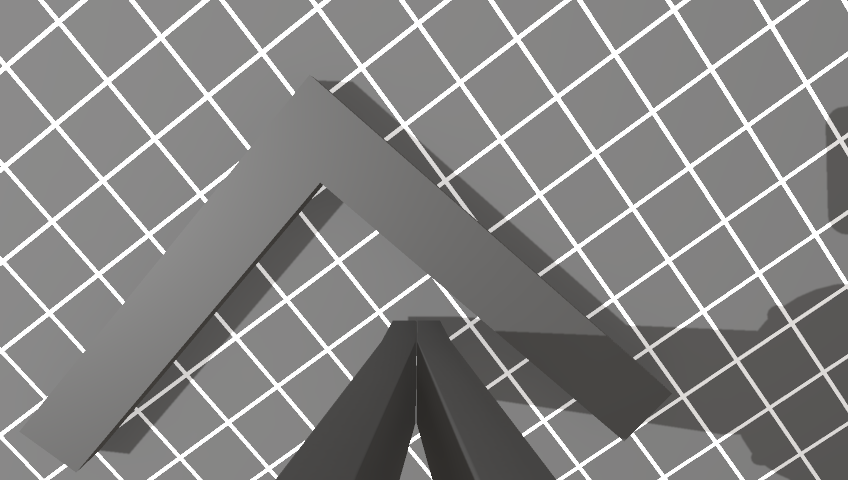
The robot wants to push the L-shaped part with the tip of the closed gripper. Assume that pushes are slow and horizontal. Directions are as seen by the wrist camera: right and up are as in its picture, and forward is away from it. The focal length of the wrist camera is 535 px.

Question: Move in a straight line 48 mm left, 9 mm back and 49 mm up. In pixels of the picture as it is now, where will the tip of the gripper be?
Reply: (230, 175)

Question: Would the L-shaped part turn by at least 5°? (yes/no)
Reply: no

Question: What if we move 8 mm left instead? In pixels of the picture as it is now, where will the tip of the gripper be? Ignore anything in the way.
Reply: (387, 358)

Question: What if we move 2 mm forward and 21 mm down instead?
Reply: (416, 433)

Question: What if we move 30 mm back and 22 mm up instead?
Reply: (414, 288)
